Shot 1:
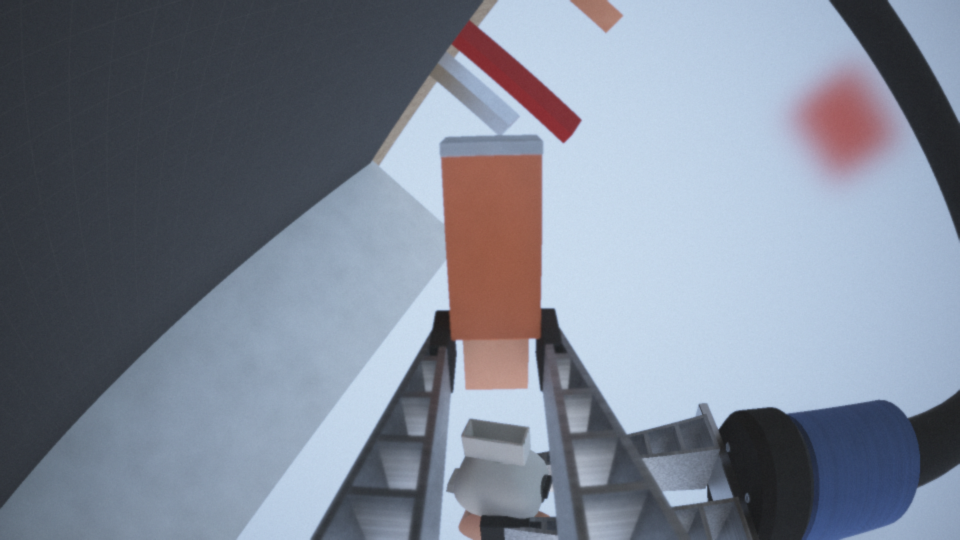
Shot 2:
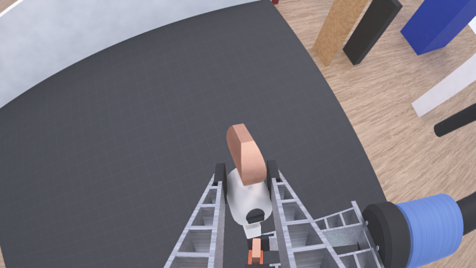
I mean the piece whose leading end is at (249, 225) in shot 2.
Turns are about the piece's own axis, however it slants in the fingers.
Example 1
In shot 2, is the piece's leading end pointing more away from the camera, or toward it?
Away
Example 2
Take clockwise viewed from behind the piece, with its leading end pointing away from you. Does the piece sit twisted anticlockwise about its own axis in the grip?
Yes
